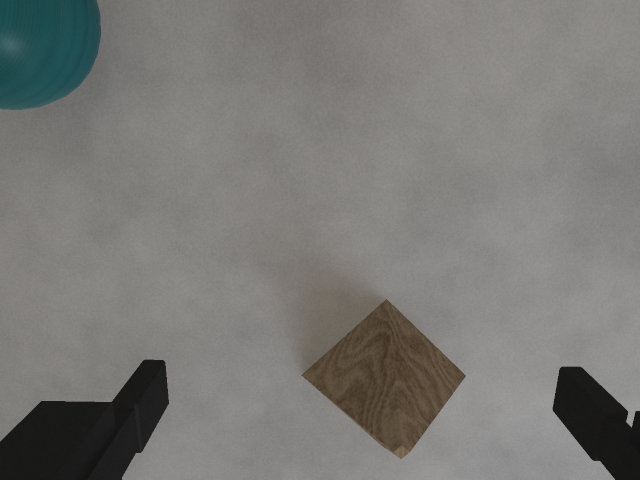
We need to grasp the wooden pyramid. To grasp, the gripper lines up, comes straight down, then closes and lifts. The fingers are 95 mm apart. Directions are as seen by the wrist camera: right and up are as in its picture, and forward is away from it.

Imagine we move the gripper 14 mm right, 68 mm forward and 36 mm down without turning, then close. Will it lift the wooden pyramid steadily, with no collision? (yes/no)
no

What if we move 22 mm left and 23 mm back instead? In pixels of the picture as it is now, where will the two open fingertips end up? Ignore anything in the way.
(10, 420) and (502, 428)

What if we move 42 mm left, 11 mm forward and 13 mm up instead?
(26, 319) and (377, 325)
